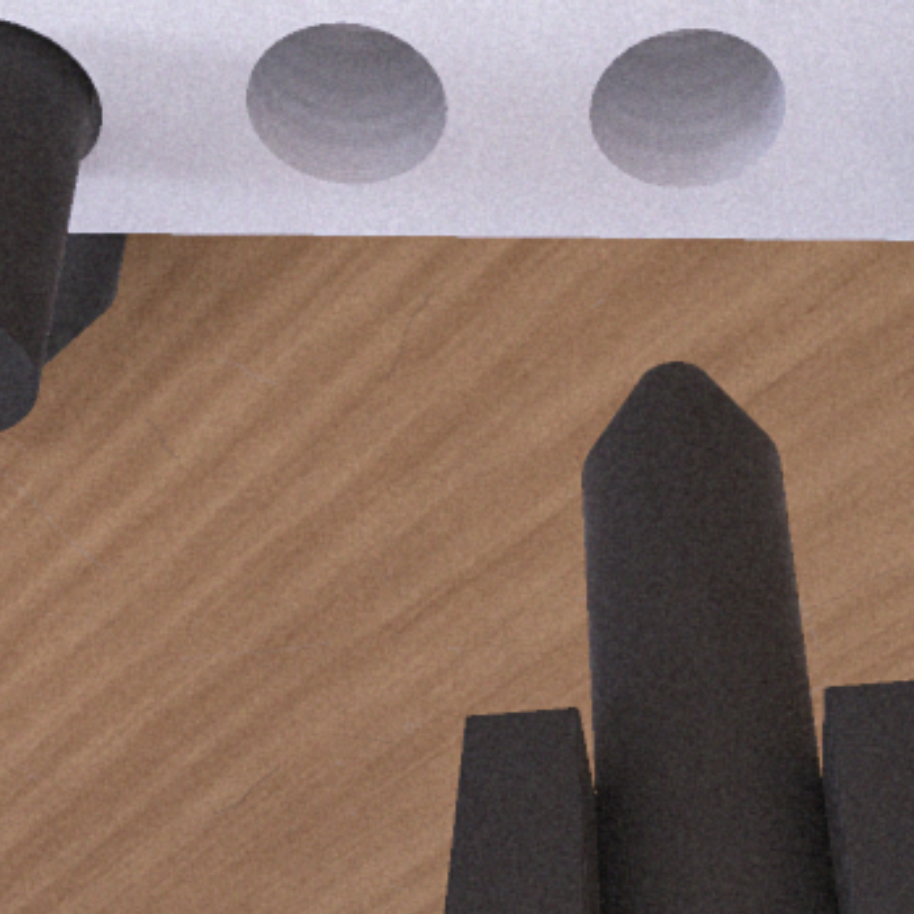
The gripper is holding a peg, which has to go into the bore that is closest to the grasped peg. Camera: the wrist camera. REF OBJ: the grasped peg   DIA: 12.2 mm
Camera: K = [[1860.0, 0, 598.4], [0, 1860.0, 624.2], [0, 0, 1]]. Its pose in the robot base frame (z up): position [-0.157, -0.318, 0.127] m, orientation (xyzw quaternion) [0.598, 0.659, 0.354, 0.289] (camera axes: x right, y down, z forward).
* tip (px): (673, 387)
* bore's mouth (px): (687, 111)
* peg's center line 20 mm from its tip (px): (695, 643)
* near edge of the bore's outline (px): (680, 29)
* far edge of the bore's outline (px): (694, 187)
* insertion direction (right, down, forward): [-0.04, -0.81, 0.58]
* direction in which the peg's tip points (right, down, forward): [-0.04, -0.80, 0.59]
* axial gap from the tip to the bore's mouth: 27 mm
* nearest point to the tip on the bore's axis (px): (717, 390)
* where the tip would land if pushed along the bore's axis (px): (649, 108)

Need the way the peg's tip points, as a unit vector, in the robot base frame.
[0.01, 0.00, -1.00]

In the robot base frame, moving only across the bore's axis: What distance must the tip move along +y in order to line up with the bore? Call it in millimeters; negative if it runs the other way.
3

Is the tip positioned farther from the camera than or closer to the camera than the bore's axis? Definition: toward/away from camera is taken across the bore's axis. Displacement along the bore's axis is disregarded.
closer

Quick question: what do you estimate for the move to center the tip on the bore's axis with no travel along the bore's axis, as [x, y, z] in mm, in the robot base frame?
[0.1, 2.8, 0.0]

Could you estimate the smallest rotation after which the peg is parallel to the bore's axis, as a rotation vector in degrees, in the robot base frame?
[0, 1, 0]
